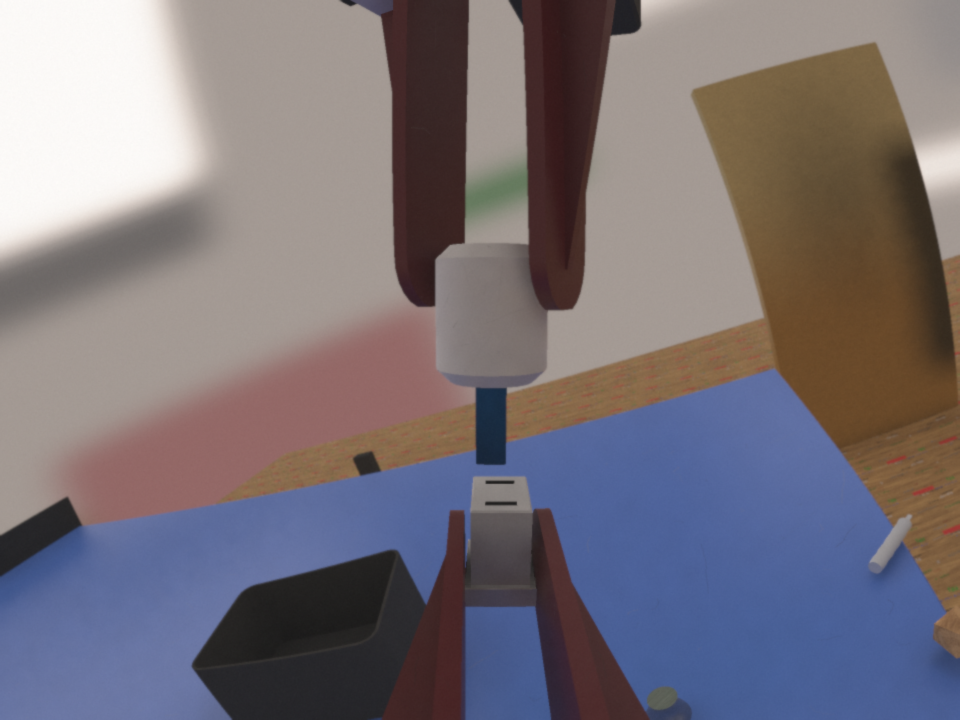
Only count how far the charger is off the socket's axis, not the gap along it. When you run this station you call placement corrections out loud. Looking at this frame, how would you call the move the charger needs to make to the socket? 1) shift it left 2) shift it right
2
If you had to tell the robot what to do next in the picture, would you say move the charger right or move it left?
I'd say move it right.
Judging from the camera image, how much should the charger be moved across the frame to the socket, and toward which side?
2.1 mm toward the right
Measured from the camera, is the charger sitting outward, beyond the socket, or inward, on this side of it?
Inward
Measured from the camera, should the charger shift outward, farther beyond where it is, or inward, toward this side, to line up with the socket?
Outward
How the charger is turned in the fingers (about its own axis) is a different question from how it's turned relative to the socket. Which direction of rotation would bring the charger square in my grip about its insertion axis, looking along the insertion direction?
Clockwise
